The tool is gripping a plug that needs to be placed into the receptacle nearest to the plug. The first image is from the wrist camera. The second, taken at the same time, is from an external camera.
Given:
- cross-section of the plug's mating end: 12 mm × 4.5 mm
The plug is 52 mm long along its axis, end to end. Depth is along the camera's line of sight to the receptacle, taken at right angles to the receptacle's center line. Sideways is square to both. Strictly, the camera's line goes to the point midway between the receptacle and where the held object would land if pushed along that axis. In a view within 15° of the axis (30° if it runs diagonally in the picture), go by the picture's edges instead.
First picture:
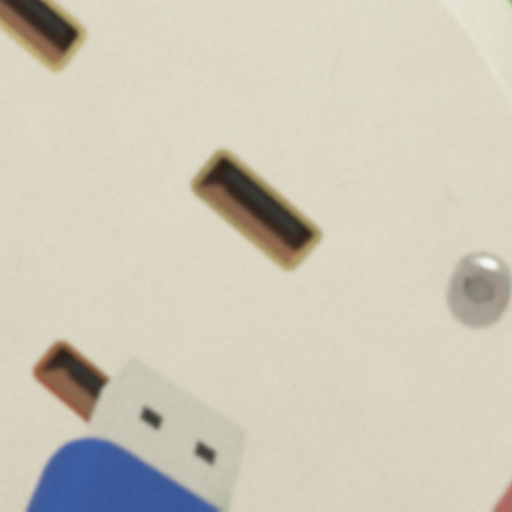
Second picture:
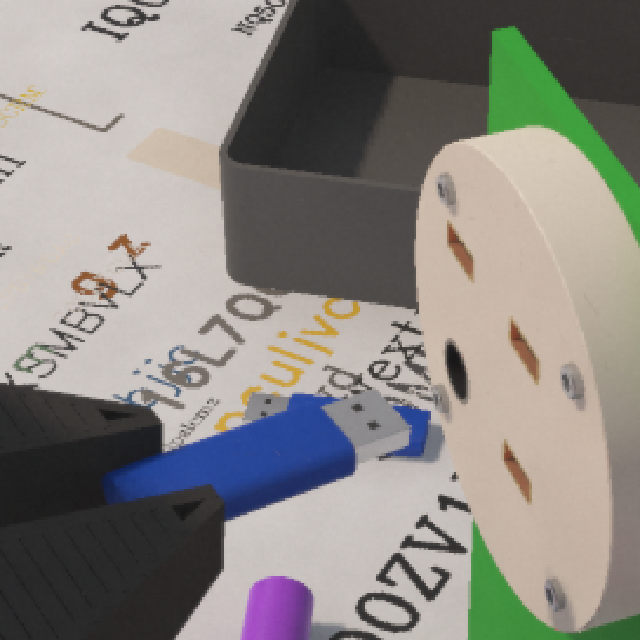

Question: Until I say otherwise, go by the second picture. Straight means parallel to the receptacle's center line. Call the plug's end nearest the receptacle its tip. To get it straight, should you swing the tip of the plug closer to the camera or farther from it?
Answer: closer

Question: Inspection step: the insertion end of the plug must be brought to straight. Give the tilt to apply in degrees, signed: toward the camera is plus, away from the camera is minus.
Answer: 10.9°

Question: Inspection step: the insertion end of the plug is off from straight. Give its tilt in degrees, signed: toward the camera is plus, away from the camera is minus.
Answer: -10.9°

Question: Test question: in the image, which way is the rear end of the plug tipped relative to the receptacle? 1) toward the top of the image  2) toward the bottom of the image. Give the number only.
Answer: 2

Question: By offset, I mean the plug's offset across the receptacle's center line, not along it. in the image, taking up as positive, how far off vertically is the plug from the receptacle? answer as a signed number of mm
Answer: -5.7 mm

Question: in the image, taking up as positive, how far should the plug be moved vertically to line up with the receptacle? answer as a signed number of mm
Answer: +5.7 mm

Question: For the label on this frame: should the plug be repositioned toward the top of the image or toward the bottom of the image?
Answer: Top

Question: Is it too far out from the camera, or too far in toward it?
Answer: Too far in toward the camera, 2.0 mm.

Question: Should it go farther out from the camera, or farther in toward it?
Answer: Farther out from the camera, 2.0 mm.
